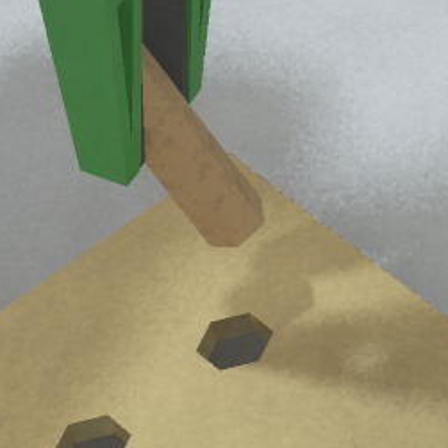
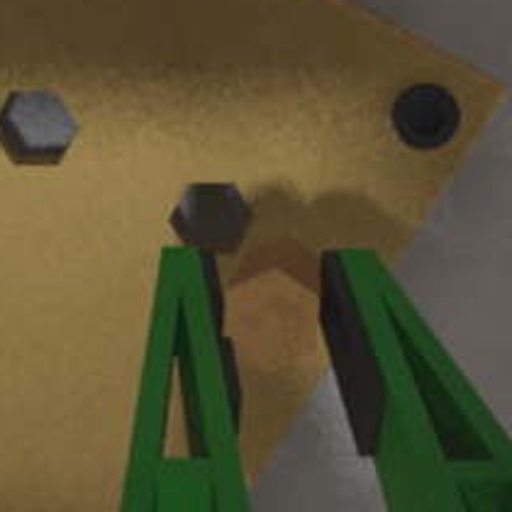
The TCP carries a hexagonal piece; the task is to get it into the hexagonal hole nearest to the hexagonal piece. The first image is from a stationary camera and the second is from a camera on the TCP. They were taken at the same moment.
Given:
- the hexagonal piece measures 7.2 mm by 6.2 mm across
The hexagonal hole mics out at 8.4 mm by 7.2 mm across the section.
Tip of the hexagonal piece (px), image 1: (236, 223)
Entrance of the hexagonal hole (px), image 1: (234, 341)
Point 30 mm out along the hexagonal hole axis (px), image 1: (169, 140)
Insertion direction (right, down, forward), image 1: [0.09, 0.68, 0.73]
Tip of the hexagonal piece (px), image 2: (282, 274)
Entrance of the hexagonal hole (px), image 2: (212, 219)
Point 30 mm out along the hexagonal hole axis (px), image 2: (224, 352)
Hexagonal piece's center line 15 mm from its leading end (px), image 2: (277, 295)
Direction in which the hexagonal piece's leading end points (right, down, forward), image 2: [0.18, -0.07, 0.98]
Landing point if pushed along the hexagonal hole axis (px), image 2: (272, 225)
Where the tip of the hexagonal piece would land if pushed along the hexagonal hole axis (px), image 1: (261, 303)
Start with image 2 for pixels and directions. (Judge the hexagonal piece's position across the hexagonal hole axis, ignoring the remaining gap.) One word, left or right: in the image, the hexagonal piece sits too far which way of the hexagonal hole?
right
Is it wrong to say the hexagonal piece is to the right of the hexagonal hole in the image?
No
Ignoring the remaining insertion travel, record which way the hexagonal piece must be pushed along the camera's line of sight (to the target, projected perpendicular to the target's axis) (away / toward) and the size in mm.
Toward, 1.5 mm
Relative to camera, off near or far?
Far
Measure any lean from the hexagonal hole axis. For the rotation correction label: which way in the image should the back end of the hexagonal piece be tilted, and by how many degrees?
Right, 4°
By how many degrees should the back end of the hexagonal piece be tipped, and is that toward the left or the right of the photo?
4°, toward the right.
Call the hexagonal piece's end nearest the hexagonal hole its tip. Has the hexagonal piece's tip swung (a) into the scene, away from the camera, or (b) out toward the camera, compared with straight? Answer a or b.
a
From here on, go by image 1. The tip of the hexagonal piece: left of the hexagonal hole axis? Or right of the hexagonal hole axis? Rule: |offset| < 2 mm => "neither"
Right
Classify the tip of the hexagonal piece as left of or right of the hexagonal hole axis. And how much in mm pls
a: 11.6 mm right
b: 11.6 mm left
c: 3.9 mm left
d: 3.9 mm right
d
